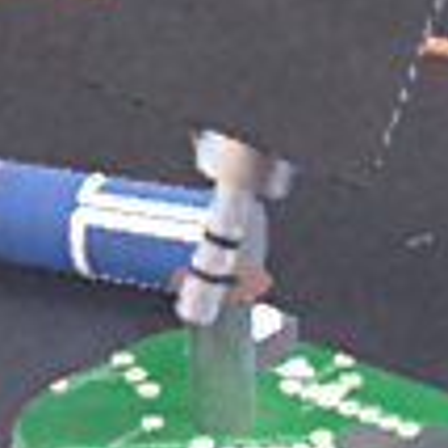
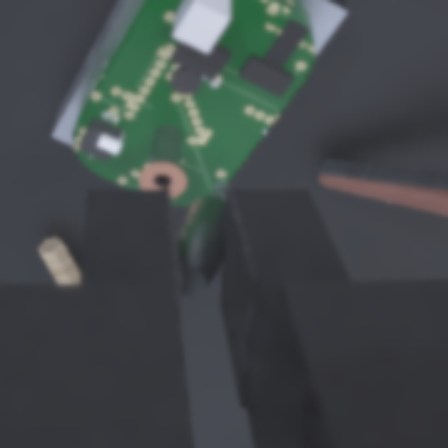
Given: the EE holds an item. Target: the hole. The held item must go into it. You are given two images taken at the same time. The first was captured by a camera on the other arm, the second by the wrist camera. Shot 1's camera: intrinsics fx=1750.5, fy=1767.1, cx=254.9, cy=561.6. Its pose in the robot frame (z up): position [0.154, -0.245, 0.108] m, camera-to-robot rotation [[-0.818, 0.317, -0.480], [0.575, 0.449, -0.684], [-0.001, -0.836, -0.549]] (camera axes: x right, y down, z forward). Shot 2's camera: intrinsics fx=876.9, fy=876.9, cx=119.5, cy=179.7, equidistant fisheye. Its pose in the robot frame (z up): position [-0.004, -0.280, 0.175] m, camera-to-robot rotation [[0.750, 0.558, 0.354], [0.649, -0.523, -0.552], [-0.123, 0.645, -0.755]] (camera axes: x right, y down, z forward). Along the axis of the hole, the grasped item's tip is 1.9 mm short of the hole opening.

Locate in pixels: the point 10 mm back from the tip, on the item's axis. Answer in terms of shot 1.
[227, 216]
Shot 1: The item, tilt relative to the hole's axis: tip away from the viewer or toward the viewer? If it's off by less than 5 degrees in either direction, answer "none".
none
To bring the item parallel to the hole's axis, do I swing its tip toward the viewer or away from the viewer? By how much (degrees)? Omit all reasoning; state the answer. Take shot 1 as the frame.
3 degrees away
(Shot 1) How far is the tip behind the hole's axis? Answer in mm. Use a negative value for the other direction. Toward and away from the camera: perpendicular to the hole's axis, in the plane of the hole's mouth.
-12.1
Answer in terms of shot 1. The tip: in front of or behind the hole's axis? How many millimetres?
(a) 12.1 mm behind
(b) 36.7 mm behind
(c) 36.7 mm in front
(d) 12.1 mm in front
d
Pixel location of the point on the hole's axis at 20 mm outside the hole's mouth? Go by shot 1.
[217, 75]
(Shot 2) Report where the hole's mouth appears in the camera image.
[162, 180]
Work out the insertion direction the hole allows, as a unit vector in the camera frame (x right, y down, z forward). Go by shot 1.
[0.00, 0.84, 0.55]
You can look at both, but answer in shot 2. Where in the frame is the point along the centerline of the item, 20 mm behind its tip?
[206, 230]
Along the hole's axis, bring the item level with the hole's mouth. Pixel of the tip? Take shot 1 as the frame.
[193, 337]
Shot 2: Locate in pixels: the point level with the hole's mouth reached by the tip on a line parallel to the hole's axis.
[222, 182]
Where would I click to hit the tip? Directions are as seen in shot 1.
[193, 318]
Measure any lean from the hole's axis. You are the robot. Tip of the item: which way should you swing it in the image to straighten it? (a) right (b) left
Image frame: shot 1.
a
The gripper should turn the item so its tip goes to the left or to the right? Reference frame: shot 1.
So the tip goes to the right.
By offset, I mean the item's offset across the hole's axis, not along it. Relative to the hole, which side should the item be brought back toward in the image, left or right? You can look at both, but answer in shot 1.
Right
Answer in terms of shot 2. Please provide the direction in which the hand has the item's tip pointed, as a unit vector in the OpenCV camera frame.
[0.24, -0.37, 0.89]
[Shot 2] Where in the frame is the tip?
[222, 188]
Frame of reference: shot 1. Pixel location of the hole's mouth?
[220, 281]
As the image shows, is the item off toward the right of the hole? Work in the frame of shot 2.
Yes
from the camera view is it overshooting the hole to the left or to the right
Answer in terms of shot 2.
to the right
